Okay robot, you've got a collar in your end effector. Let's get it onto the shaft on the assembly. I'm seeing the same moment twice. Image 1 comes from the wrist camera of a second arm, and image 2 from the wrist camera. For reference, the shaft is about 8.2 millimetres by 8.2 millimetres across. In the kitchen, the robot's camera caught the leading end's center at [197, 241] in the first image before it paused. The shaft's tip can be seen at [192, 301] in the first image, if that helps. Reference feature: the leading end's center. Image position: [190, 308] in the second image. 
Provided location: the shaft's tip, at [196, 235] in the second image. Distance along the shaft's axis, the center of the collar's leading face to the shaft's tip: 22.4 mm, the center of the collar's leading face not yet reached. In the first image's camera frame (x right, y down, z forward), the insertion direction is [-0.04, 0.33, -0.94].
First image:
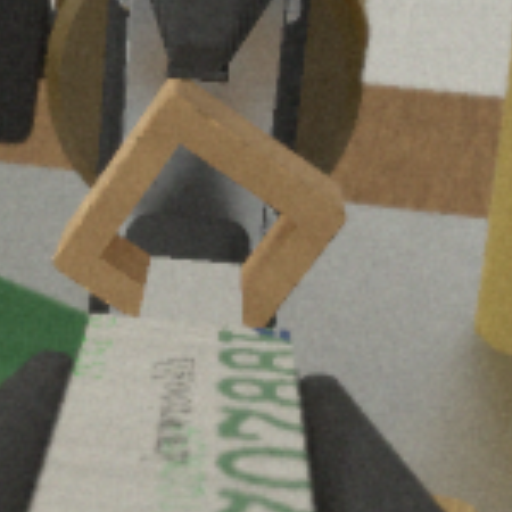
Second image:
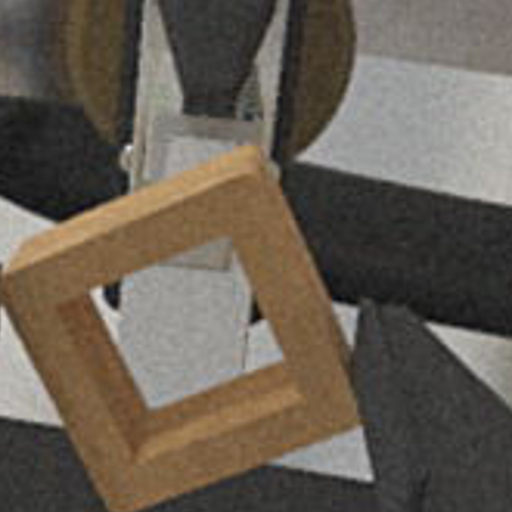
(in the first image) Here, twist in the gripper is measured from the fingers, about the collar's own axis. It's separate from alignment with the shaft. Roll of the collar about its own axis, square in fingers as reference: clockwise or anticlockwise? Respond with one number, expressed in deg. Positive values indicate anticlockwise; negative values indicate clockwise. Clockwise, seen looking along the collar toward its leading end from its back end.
30

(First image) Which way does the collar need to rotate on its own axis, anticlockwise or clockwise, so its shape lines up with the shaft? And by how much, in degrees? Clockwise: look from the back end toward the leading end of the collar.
30° clockwise

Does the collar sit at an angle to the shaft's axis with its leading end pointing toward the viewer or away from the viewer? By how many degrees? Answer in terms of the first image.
4° away

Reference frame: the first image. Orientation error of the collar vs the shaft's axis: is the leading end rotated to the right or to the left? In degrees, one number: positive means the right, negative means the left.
0
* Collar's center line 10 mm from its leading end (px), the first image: [200, 214]
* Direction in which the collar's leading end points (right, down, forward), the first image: [-0.05, 0.39, -0.92]
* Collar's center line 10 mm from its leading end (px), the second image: [180, 349]
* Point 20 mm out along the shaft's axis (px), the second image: [191, 298]
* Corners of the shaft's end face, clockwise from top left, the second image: [168, 202], [230, 208], [223, 267], [162, 261]
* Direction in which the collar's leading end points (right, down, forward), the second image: [0.09, -0.35, 0.93]
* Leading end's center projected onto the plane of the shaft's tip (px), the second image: [196, 235]
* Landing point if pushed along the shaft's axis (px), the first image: [192, 301]

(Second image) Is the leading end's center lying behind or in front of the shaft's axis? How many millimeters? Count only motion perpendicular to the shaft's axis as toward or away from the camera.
0.0 mm
